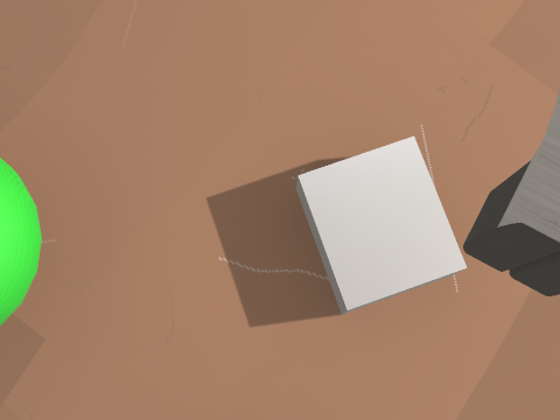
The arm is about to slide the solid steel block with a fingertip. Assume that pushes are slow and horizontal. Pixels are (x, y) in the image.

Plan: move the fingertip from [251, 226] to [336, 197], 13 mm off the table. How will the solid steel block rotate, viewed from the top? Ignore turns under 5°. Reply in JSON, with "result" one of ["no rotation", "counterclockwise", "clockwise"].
{"result": "clockwise"}
